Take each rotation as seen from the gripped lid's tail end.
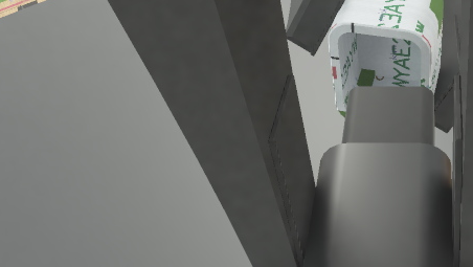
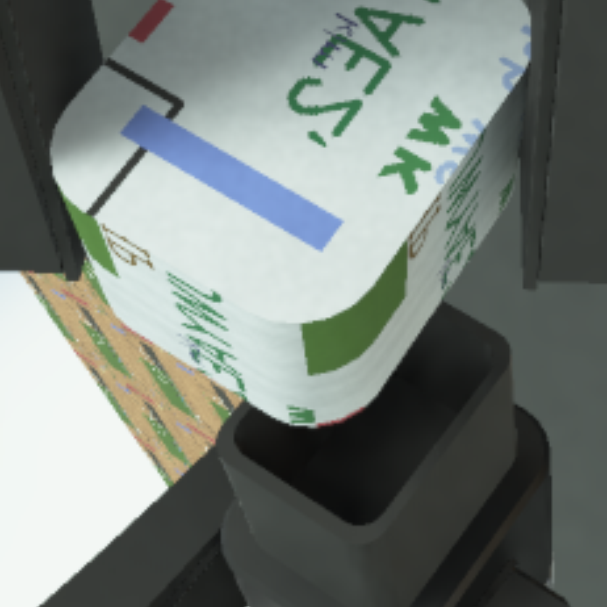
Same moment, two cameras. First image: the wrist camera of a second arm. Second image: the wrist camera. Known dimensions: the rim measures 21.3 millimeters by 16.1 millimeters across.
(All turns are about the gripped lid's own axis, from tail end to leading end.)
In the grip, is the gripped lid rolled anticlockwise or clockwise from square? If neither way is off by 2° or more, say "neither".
Clockwise
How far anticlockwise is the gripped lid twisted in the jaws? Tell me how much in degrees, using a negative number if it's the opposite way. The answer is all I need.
-31
